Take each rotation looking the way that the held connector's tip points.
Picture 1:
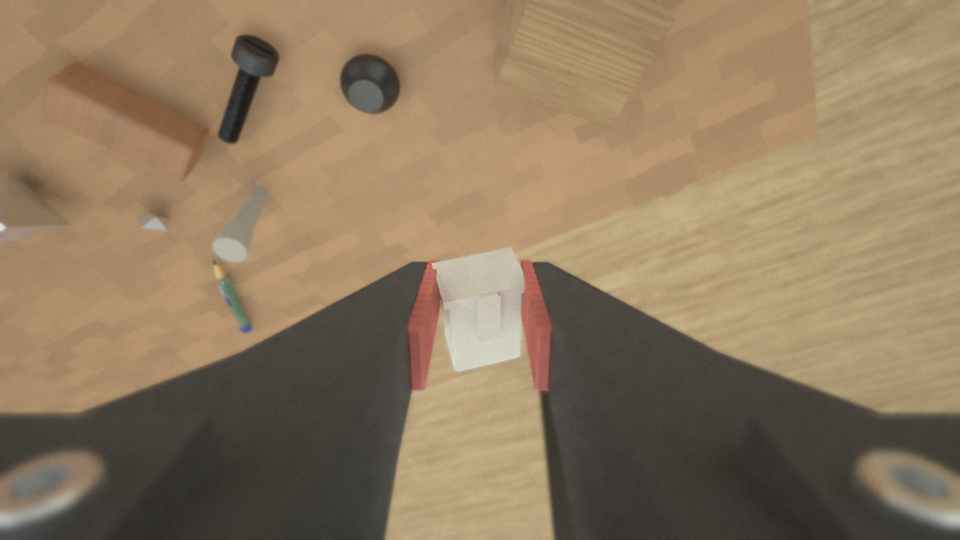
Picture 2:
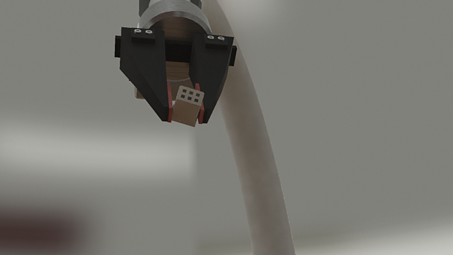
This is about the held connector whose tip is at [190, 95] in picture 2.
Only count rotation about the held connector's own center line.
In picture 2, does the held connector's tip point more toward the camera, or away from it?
toward
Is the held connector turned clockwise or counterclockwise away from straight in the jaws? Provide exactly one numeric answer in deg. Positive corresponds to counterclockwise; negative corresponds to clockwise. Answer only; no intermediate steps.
15
